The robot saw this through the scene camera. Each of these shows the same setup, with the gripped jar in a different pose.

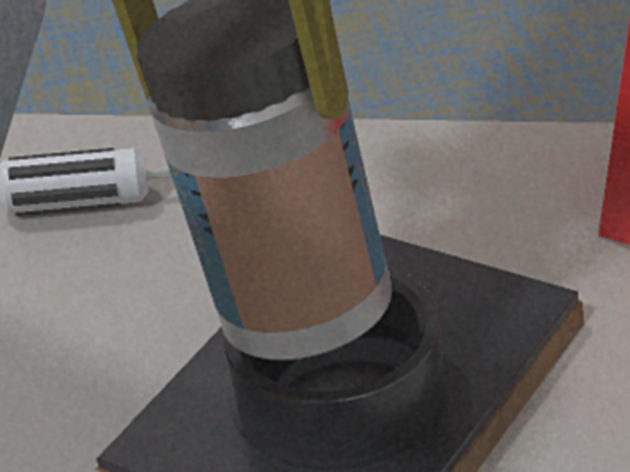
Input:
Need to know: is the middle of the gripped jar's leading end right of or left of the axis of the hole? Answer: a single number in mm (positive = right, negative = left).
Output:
-5.9
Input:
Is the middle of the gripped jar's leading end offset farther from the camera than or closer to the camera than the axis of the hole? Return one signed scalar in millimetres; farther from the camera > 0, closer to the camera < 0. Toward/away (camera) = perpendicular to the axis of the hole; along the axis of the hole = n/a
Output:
-4.7
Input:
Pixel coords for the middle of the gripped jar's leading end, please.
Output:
x=307, y=309

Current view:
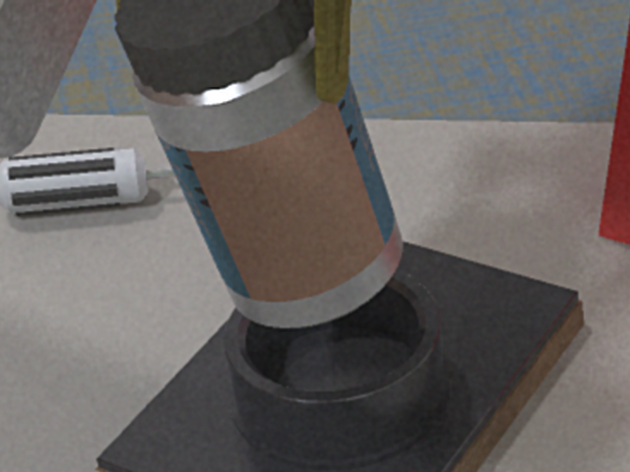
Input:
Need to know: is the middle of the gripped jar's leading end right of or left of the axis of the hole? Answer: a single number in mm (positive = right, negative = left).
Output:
-1.7
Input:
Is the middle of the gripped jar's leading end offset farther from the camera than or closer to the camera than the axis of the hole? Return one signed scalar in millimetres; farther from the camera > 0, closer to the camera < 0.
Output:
-9.2
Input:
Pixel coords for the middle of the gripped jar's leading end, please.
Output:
x=317, y=269

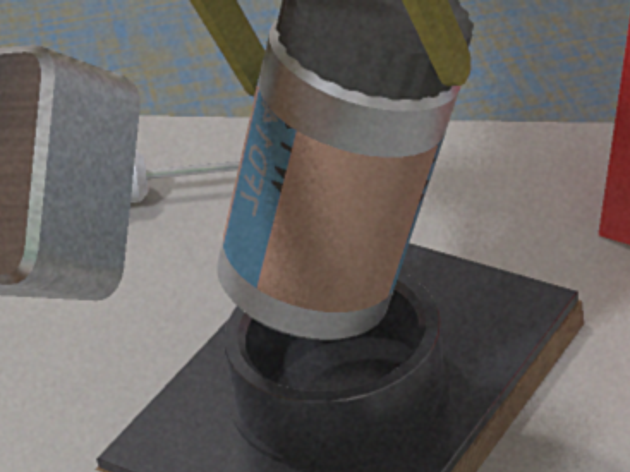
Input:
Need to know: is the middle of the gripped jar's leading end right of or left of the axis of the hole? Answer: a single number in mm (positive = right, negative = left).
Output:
-6.7
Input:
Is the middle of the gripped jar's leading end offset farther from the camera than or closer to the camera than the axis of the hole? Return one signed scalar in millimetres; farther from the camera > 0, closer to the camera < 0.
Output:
-2.5
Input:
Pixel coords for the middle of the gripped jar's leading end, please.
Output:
x=301, y=288

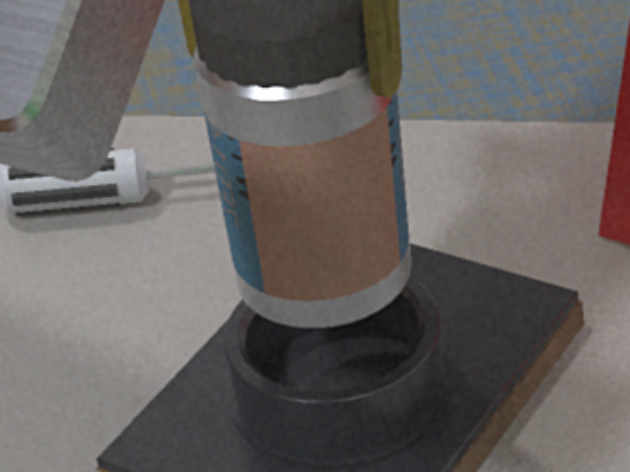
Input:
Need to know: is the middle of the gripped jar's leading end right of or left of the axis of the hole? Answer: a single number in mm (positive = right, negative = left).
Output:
0.0
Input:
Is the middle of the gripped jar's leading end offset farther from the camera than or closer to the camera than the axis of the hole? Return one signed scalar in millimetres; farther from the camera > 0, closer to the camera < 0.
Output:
0.0
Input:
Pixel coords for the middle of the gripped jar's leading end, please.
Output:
x=324, y=275

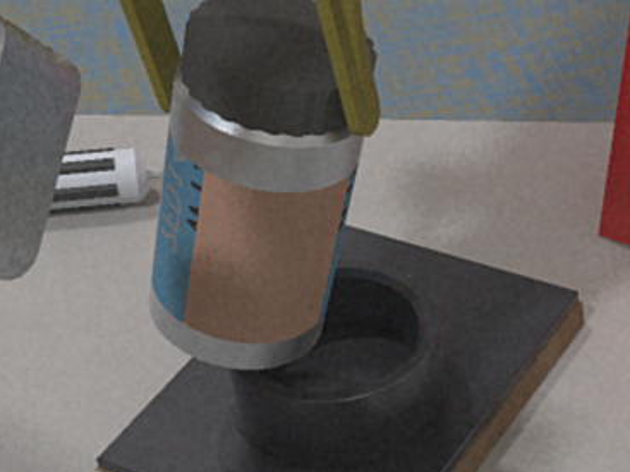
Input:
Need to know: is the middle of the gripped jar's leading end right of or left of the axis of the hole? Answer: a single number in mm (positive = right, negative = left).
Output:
-26.4
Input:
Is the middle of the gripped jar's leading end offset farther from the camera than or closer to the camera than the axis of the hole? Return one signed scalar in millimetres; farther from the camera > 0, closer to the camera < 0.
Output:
-4.1
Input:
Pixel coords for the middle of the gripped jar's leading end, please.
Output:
x=235, y=316

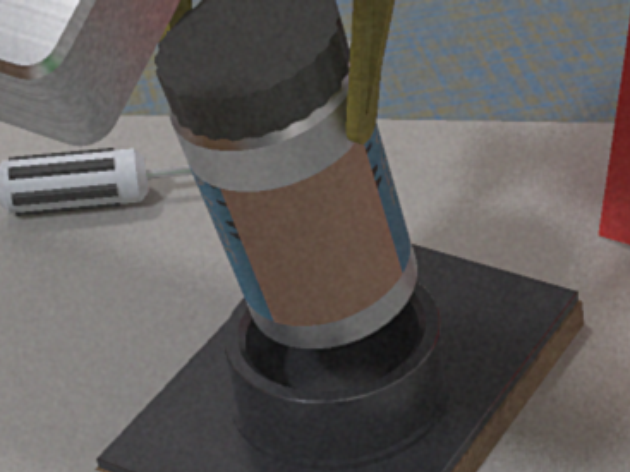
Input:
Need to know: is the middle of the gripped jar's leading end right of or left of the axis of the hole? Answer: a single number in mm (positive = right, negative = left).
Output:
+2.3
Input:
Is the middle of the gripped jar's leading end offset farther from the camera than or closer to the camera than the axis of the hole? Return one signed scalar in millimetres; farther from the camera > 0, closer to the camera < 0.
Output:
+2.1
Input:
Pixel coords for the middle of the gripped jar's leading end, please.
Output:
x=334, y=289

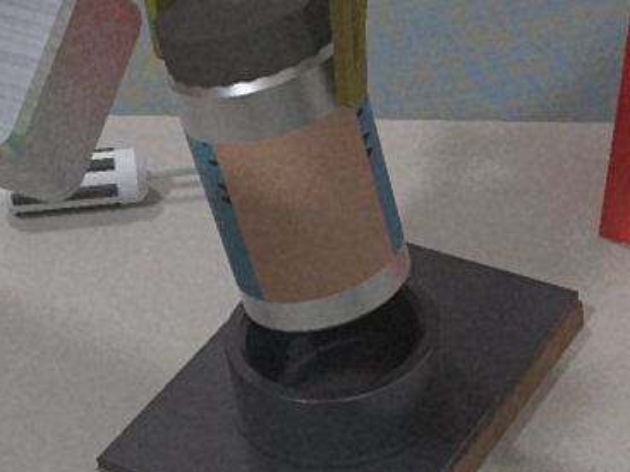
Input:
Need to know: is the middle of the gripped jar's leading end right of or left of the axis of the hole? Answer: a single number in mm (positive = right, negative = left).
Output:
+0.7
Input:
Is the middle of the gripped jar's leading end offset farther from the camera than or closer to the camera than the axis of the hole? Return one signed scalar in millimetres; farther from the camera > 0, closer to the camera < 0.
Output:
+3.9
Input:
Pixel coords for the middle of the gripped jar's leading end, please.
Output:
x=328, y=286

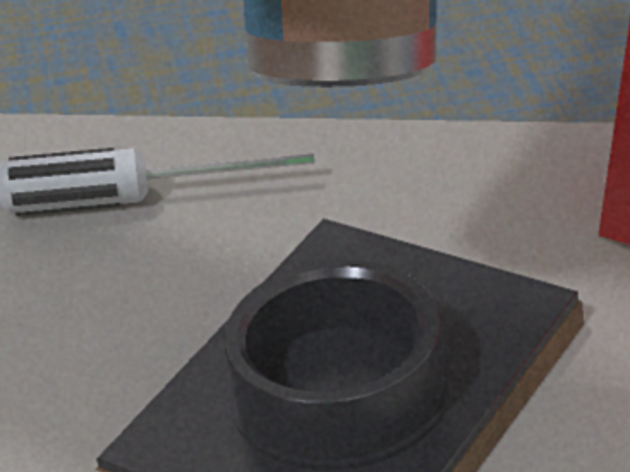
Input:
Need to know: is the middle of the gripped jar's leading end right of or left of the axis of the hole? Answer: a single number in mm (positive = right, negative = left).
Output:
+11.3
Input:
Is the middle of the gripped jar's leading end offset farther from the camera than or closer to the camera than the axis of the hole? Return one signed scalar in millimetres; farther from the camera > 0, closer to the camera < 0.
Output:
+13.7
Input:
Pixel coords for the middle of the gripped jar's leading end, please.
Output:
x=341, y=69
